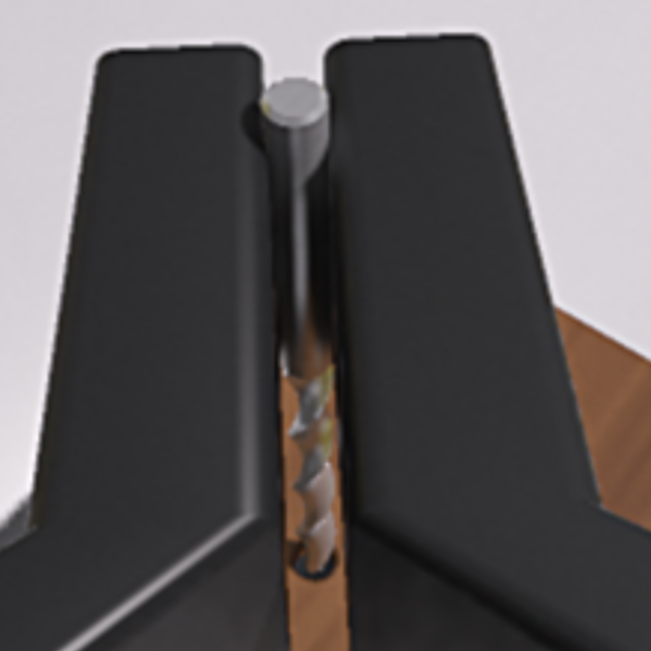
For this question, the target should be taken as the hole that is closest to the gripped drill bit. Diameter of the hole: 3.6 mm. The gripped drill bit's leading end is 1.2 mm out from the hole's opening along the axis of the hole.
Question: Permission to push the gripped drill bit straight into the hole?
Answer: Yes. It's lined up and straight, so slide it straight in.
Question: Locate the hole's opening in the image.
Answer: [314, 559]
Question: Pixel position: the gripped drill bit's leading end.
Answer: [315, 554]
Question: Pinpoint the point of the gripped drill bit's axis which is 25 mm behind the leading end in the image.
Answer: [308, 406]
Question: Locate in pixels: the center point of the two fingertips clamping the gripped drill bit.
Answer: [298, 175]
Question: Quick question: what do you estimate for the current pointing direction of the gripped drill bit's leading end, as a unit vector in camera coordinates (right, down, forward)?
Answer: [0.03, 0.55, 0.84]
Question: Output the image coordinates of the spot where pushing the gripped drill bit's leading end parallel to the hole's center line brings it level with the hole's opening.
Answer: [316, 560]
